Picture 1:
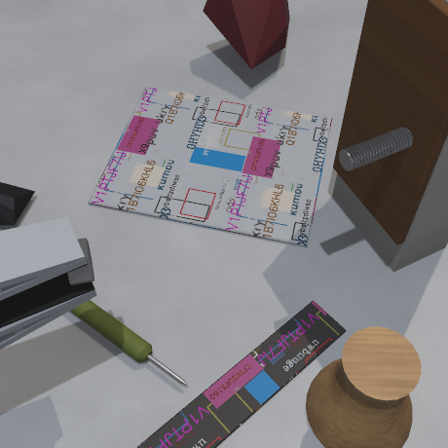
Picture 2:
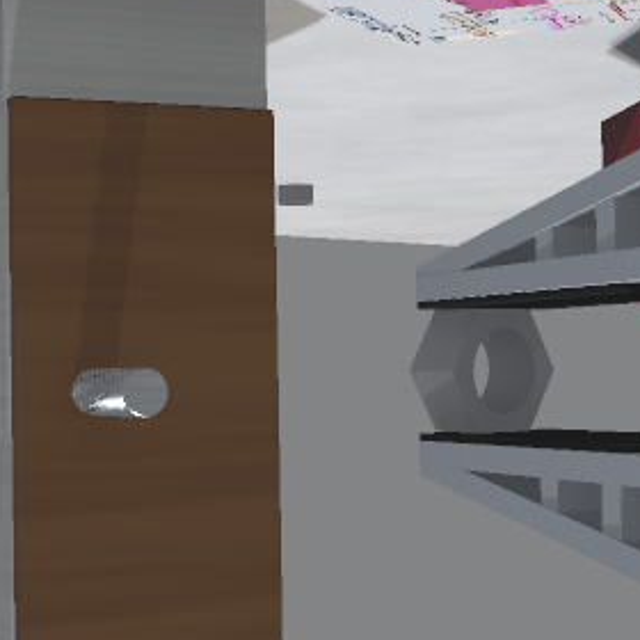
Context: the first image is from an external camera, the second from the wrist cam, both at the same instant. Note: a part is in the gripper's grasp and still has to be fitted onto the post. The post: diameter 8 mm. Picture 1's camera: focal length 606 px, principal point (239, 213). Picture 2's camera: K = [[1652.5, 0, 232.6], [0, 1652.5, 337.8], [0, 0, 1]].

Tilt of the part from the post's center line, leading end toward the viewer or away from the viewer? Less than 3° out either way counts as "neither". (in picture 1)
Toward
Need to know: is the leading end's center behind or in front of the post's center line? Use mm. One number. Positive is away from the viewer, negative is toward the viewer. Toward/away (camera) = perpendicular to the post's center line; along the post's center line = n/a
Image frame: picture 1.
3
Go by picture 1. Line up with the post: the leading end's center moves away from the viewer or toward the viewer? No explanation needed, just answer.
Toward
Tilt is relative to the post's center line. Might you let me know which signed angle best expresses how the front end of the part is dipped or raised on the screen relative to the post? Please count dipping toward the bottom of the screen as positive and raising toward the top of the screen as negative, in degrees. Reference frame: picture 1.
+11°
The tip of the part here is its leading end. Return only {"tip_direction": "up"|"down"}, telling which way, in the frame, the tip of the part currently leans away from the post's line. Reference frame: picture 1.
{"tip_direction": "down"}
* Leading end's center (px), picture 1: (90, 259)
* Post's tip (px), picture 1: (344, 160)
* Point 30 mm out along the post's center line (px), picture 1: (269, 190)
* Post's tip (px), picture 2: (145, 392)
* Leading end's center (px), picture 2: (458, 369)
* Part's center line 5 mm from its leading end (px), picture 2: (492, 370)
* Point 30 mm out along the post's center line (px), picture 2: (219, 393)
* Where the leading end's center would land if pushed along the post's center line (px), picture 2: (158, 375)
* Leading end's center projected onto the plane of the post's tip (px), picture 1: (340, 162)
